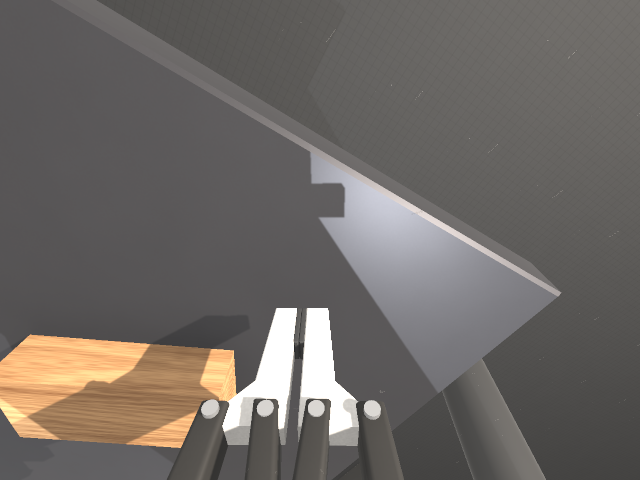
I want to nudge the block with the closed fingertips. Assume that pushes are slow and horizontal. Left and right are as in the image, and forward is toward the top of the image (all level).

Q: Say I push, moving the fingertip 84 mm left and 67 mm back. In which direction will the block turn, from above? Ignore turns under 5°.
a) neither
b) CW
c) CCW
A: b

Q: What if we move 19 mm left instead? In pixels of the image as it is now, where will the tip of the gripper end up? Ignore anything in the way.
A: (256, 315)

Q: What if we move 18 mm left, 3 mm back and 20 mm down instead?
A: (266, 290)

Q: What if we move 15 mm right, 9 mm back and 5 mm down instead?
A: (339, 324)

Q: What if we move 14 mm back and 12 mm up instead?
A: (301, 364)
